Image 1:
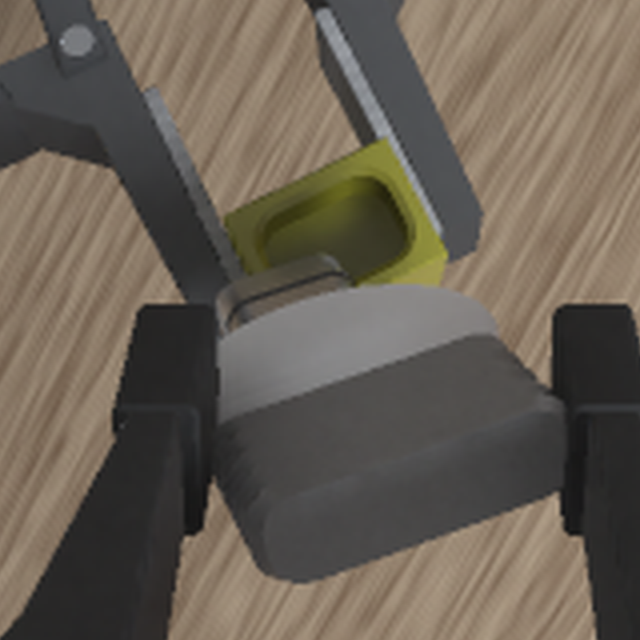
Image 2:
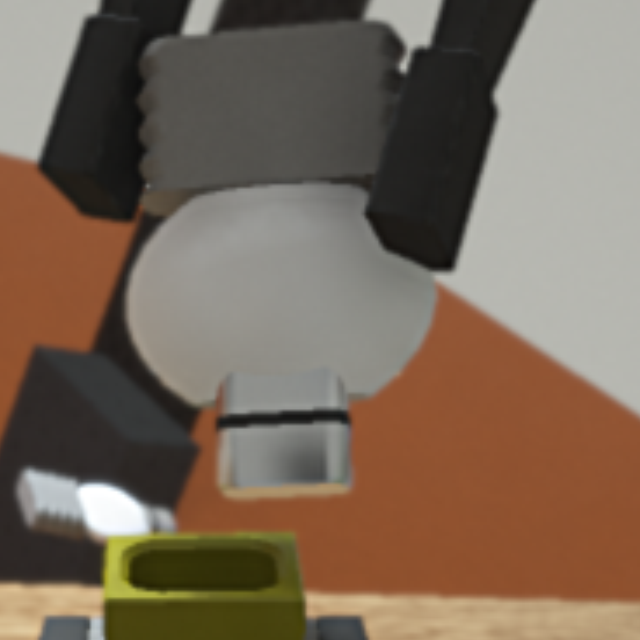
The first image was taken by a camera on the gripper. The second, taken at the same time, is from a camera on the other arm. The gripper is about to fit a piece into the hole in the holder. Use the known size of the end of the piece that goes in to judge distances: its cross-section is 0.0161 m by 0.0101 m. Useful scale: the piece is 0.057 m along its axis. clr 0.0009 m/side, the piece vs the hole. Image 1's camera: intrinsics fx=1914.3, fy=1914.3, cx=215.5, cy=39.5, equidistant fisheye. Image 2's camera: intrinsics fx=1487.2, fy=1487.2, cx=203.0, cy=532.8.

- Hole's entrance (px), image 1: (334,234)
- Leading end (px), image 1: (282,303)
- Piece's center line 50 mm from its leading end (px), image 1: (401,470)
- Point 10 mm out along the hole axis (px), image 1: (335,218)
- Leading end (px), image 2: (286,491)
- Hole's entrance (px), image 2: (202,564)
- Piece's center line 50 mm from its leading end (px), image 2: (271,95)
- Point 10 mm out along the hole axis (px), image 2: (202,487)
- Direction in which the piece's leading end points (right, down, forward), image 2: [0.03, 0.99, -0.11]
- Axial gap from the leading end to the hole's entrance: 6.7 mm
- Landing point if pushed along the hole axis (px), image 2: (284,540)
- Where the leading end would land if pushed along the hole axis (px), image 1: (283,312)

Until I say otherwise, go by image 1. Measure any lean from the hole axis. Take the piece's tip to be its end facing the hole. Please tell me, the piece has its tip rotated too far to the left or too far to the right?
Too far to the left.

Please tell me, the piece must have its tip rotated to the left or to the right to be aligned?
To the right.

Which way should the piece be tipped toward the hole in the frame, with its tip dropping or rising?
dropping

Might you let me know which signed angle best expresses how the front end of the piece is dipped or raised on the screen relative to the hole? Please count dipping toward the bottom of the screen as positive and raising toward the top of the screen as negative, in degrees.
-28.6°

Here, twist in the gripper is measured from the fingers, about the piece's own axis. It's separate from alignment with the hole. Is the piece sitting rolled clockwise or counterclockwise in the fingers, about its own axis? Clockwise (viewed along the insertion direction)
Counterclockwise

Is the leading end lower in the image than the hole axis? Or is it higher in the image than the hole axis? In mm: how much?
Lower, 9.8 mm

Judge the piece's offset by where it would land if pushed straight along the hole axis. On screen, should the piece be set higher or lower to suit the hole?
higher

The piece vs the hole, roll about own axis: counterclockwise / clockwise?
Clockwise

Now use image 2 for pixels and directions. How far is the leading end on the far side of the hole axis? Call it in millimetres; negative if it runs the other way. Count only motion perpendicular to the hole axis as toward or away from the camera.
6.5
